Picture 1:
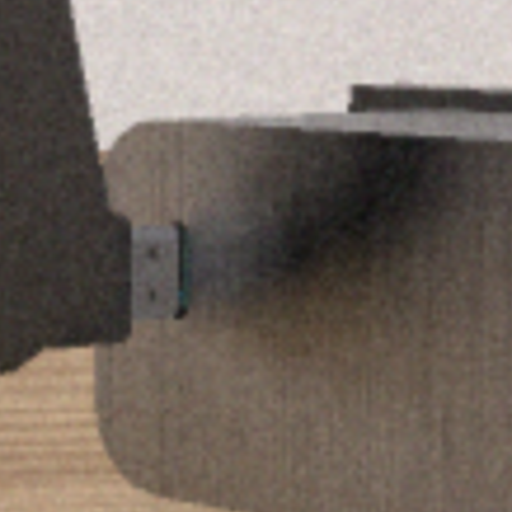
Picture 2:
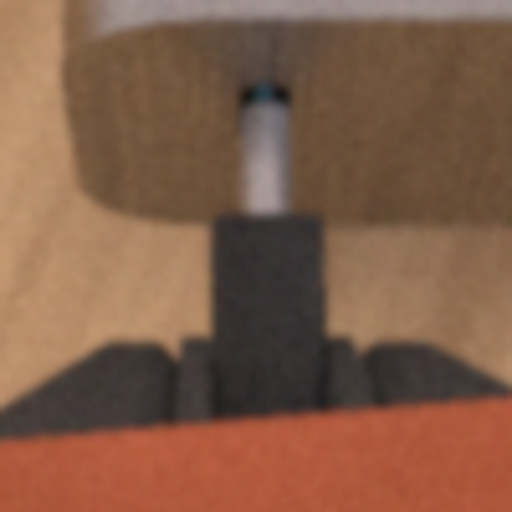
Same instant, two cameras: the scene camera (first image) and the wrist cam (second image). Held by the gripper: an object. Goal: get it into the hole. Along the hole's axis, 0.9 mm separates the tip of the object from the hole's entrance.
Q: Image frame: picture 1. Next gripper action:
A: It's lined up and straight, so slide it straight in.
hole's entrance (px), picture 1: (178, 270)
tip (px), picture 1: (170, 271)
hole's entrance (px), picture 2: (264, 112)
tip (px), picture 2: (264, 126)
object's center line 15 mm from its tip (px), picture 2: (267, 380)
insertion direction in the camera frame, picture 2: [0.00, -0.93, 0.37]
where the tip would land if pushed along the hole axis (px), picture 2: (264, 112)
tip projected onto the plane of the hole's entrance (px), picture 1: (178, 270)
